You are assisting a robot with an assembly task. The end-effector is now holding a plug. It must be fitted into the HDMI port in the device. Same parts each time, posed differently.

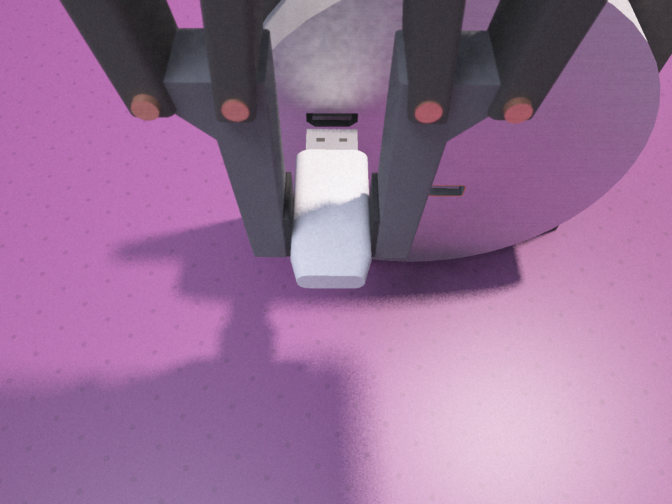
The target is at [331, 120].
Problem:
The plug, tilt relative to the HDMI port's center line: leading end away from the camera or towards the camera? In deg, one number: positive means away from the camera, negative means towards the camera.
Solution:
0

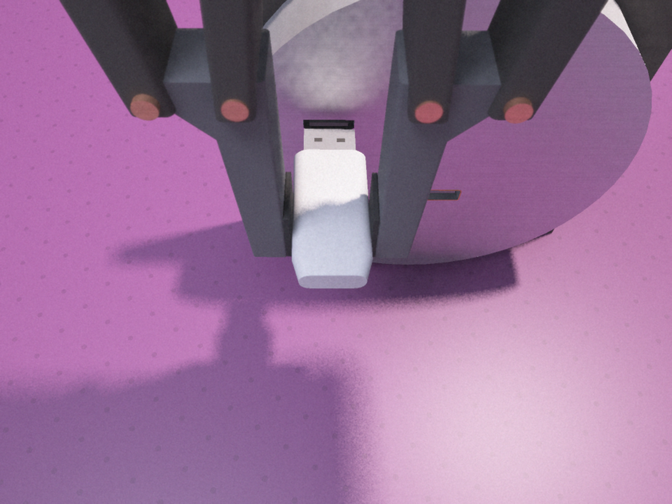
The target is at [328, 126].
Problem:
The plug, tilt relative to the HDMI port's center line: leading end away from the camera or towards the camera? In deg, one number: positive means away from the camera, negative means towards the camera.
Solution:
0

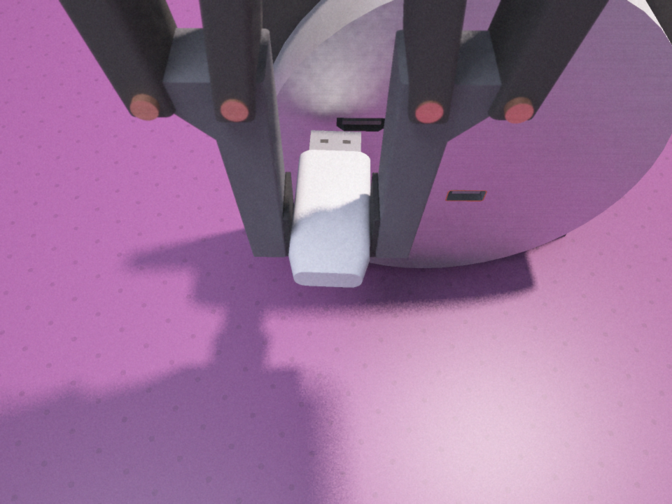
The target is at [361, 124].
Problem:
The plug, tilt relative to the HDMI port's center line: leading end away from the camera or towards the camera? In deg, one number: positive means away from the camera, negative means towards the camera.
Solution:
1

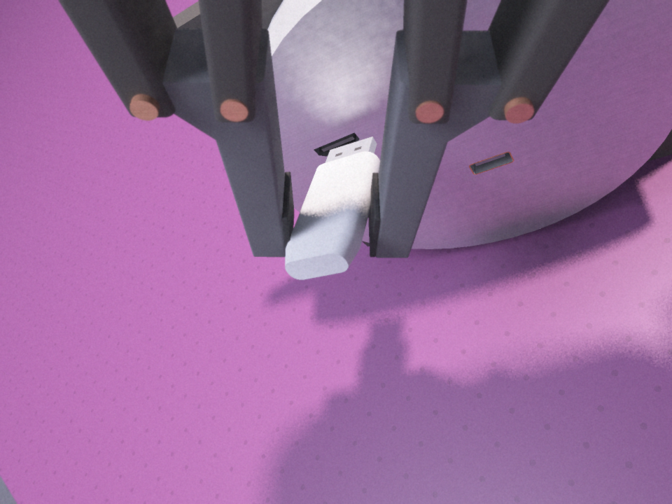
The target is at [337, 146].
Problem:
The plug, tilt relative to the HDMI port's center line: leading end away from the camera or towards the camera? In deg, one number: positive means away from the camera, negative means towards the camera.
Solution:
12

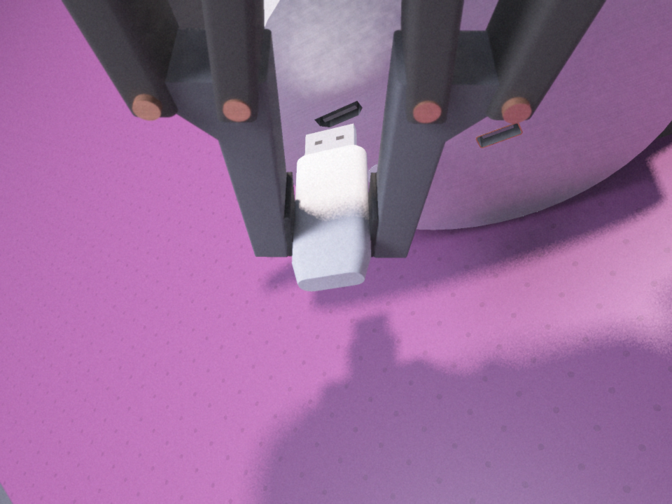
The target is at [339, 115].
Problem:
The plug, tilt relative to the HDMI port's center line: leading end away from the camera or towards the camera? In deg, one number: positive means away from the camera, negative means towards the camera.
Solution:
0

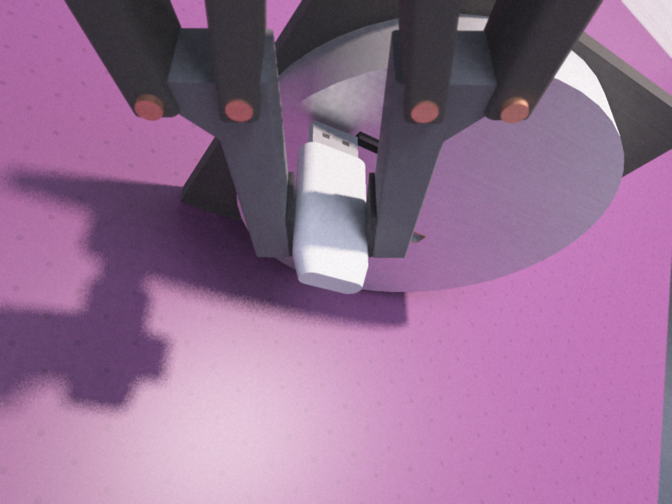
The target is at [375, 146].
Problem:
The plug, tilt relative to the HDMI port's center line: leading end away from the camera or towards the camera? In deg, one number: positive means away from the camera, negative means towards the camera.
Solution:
-1

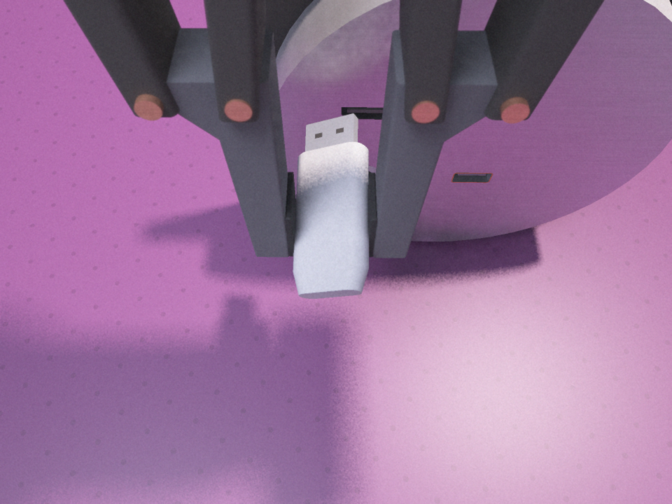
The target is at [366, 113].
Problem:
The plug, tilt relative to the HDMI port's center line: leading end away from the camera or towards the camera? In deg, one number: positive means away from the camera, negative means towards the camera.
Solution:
-9

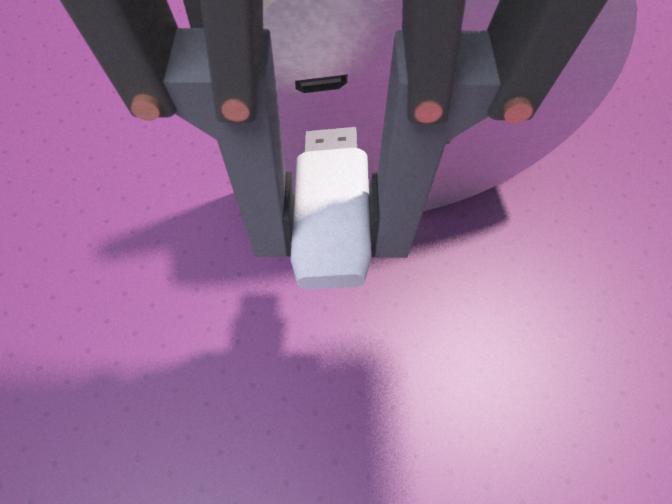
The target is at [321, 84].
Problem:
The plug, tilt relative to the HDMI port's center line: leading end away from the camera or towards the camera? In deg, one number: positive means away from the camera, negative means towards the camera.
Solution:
6
